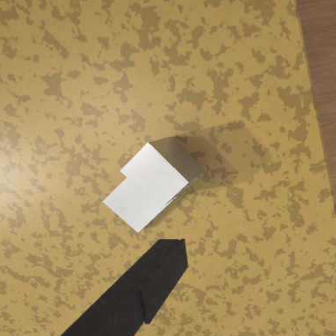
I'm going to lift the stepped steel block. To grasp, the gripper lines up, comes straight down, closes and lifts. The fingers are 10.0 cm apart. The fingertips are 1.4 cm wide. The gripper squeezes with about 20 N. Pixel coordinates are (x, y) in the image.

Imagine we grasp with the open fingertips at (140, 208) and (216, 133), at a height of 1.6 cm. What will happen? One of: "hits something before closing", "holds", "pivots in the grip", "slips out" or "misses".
holds
